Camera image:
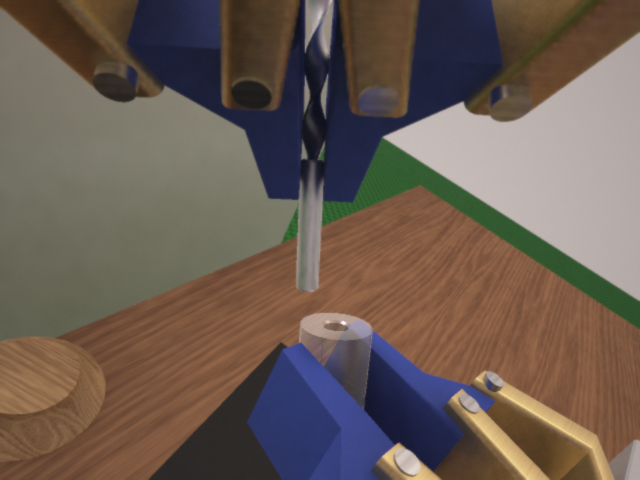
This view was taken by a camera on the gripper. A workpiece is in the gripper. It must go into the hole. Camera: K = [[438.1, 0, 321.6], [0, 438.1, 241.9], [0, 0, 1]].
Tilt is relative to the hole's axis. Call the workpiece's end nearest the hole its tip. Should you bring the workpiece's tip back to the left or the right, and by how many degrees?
The left, 1.8°

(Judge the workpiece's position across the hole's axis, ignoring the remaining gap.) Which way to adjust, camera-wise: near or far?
Far.

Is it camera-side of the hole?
Yes.

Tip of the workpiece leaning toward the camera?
No

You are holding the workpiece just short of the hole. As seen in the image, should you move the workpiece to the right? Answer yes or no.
Yes

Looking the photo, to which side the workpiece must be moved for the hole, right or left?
Right
